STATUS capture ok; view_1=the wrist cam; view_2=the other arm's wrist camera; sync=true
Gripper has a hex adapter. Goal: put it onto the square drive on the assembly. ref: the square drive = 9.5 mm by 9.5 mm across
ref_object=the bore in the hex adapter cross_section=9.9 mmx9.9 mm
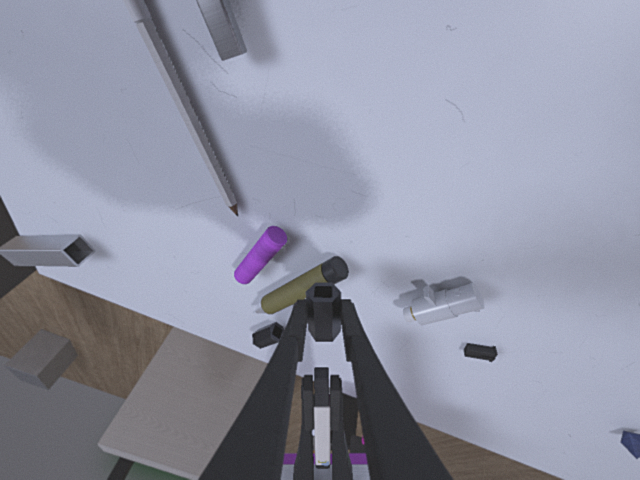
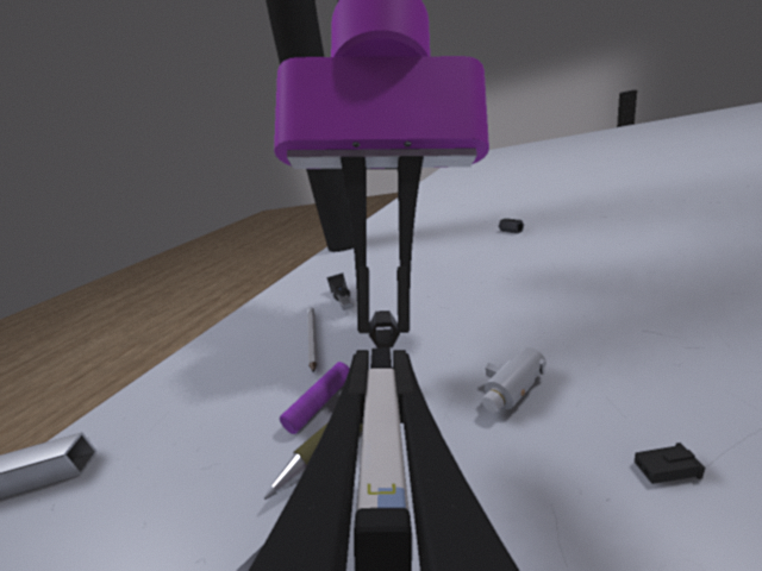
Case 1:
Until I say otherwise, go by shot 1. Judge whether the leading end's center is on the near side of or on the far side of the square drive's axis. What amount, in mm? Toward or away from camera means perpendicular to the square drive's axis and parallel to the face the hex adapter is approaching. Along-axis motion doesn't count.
far side, 0.4 mm
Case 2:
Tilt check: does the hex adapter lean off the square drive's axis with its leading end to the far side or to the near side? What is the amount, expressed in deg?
0.0 degrees
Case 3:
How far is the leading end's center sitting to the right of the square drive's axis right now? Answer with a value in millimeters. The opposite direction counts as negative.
2.2
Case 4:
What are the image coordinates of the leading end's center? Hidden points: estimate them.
(324,331)
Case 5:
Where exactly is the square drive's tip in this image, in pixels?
(321,372)
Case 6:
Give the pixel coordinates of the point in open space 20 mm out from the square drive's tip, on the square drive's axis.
(321,350)
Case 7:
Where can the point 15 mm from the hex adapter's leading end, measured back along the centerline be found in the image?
(324,311)
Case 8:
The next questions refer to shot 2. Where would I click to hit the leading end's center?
(384,335)
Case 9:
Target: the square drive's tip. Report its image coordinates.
(381,356)
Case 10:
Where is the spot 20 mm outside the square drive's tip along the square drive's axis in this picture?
(380,343)
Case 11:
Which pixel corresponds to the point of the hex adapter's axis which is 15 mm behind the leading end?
(383,328)
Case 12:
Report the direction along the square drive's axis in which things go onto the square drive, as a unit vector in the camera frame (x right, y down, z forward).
[0.00, 0.17, -0.99]
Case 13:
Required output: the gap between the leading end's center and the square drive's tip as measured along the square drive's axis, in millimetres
35.2 mm
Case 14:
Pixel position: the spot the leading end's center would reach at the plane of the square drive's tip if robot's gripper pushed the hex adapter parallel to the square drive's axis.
(385,357)
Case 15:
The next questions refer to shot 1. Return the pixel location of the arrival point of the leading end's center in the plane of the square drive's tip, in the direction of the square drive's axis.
(324,372)
